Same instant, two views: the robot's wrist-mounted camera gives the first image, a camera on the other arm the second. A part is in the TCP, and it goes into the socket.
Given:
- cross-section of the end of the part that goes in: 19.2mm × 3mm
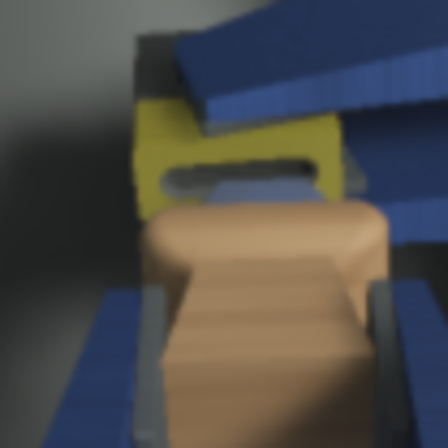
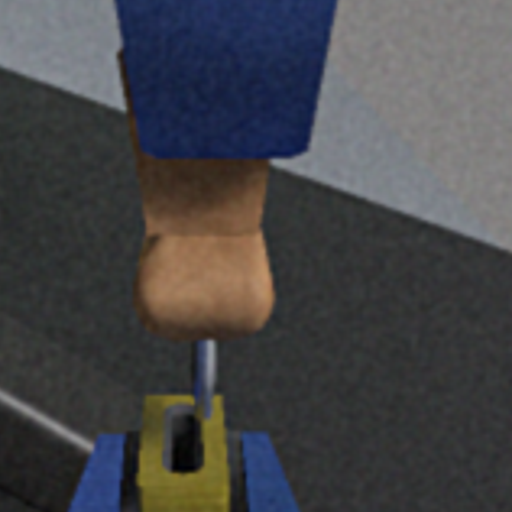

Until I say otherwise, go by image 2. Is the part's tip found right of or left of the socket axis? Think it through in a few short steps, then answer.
Tip at [203, 401], socket at [183, 436]
Gap along the axis ≈ 6.4 mm
Pushed straight in, it lands at [203, 445]
Its miss has a component of 20.5 px right
Scale that way ≈ 7.4 px/mm
Offset = 20.5 / 7.4 = 2.8 mm
Answer: Right

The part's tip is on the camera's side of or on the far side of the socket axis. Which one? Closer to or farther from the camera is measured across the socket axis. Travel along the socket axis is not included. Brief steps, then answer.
Image 2: tip at [203, 401], socket at [183, 436]
Image 1: tip at [262, 186], socket at [239, 178]
Let g be the gap along the axis, d the offset away from image 2's camera, and s the offset to the right in image 2
s ≈ 2.8 mm
In image 2 it looks 4.5 mm out along the axis: 0.9 g + 0.44 d = 4.5
In image 1 it looks 2.9 mm across the axis (right is positive): -1.0 d + 0.02 s = 2.9
Solving: g = 6.4 mm, d = -2.8 mm
Answer: Camera's side

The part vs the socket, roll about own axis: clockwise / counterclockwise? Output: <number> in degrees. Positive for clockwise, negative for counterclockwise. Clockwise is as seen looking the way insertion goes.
+2
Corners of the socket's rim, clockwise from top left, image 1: [167, 173], [309, 161], [310, 183], [169, 194]
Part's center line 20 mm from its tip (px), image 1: [265, 281]
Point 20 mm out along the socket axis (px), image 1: [247, 268]
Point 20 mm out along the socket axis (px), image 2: [181, 296]
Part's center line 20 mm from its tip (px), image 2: [203, 252]
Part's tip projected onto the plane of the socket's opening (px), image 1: [259, 159]

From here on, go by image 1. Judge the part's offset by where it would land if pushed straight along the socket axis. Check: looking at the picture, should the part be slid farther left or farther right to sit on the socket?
Farther left

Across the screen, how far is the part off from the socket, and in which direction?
2.9 mm to the right
